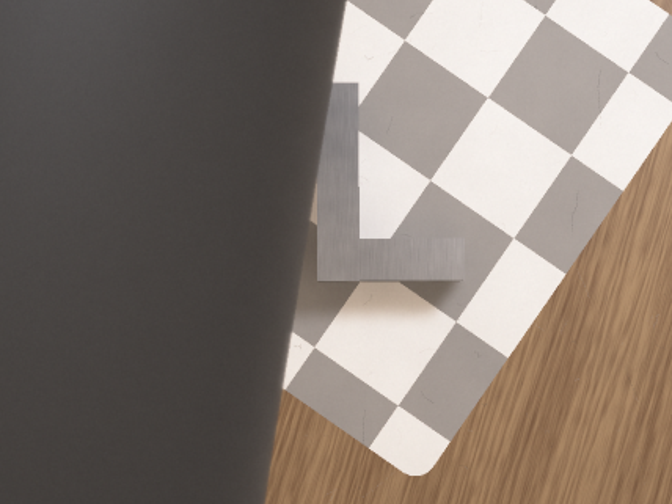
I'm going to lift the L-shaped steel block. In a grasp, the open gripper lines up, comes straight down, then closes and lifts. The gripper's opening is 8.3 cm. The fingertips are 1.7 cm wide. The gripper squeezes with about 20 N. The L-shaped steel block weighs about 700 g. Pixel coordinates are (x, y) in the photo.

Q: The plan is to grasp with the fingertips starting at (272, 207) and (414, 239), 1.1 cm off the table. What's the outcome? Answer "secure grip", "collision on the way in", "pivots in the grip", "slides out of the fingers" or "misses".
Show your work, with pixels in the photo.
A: Way in: a finger hits the L-shaped steel block at (414, 250).
Answer: collision on the way in
